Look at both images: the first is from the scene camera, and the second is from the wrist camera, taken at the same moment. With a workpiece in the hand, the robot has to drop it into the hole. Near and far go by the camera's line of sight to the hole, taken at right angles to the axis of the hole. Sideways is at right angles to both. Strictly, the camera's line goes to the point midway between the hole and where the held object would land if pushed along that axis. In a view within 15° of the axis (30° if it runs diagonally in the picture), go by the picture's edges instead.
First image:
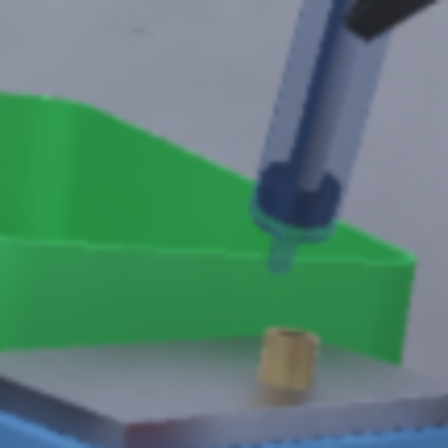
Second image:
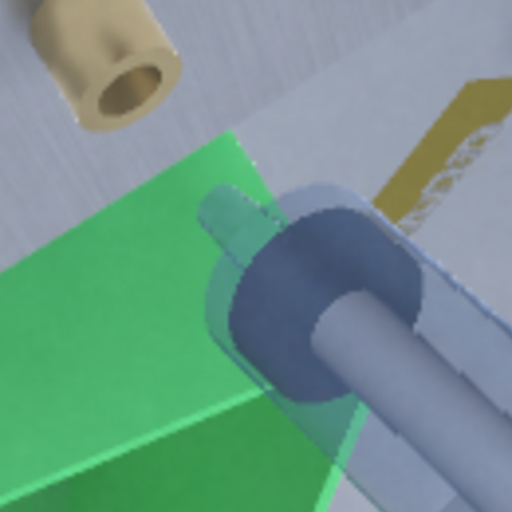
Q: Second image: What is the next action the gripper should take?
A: Tilt the workpiece's tail end 11° left and 18° away from the camera, pivoting on its tip. Move the workpiece 1.3 mm left and 4.7 mm toward the camera. Then slide it straight in.

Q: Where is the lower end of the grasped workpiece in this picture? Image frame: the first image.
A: (278,269)

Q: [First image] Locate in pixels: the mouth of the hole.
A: (292,334)

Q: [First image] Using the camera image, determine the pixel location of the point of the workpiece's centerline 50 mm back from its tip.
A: (339,45)

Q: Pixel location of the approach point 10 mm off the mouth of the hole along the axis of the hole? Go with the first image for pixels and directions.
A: (299,284)

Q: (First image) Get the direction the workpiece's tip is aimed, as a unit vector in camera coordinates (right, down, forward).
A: [-0.23, 0.84, 0.49]

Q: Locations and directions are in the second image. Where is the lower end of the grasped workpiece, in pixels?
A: (218,205)

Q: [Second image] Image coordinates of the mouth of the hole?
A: (129,91)

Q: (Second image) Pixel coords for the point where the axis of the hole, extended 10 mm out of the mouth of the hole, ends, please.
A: (182,175)

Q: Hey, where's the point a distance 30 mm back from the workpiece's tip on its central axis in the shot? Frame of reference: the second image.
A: (415,391)

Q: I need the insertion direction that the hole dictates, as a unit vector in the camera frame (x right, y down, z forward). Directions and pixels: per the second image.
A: [-0.44, -0.84, 0.32]

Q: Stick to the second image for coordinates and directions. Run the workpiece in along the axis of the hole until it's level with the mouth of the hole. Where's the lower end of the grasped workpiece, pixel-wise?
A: (155,105)

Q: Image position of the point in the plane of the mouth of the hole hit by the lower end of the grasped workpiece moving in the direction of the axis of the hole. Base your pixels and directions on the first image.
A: (269,329)

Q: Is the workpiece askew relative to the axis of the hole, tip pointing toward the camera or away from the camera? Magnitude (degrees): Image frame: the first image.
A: away, 20°

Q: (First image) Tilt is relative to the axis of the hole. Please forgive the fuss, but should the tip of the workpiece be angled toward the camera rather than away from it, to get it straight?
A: Yes
